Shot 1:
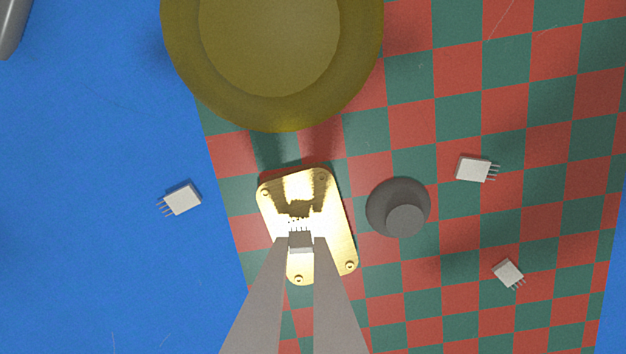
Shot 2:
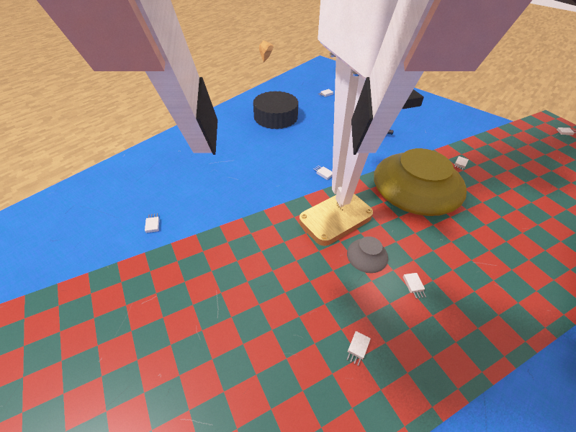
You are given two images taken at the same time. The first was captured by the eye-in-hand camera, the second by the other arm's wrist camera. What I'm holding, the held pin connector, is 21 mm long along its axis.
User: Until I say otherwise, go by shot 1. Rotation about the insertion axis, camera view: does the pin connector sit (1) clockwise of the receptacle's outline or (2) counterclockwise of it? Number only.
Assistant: 1
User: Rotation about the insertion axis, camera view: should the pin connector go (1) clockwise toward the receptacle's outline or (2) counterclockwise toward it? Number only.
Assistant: 2
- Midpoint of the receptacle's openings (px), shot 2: (339, 207)
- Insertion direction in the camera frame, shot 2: [-0.02, 0.68, 0.73]
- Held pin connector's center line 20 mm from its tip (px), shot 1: (301, 249)
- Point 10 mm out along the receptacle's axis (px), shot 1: (295, 230)
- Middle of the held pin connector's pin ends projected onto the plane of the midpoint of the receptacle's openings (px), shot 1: (298, 224)
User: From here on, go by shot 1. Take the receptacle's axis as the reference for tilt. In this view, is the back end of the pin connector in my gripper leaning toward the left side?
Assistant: No
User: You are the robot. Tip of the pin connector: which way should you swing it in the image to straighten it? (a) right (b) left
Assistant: a
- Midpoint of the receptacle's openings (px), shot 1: (295, 220)
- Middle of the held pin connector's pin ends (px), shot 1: (298, 227)
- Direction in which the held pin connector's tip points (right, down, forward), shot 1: [-0.09, -0.39, 0.92]
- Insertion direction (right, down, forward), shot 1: [-0.04, -0.39, 0.92]
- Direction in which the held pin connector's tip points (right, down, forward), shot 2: [-0.03, 0.64, 0.76]
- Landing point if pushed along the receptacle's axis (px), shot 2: (338, 209)
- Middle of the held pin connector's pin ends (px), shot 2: (338, 206)
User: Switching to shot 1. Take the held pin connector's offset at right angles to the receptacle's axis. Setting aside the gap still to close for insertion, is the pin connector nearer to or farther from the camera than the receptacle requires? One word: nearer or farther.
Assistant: farther
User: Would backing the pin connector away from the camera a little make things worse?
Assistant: Yes
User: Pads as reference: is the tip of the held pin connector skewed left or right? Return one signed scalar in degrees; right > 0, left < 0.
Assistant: -5
